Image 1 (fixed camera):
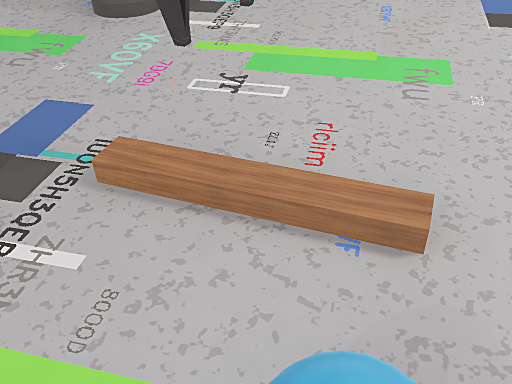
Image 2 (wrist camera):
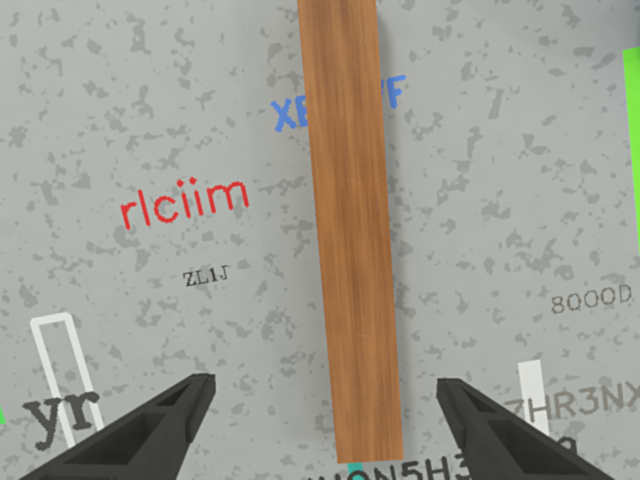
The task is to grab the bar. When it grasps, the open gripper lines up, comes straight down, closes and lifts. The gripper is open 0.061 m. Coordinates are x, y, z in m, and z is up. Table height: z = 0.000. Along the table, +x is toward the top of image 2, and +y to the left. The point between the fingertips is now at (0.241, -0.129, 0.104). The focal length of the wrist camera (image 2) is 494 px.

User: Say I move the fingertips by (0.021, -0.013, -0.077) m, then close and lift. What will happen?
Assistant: The fingers miss it, and close on air.

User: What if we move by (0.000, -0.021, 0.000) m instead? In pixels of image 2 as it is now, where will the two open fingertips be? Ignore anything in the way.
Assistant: (290, 383) and (511, 387)

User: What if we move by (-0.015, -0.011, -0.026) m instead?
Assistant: (268, 388) and (451, 391)
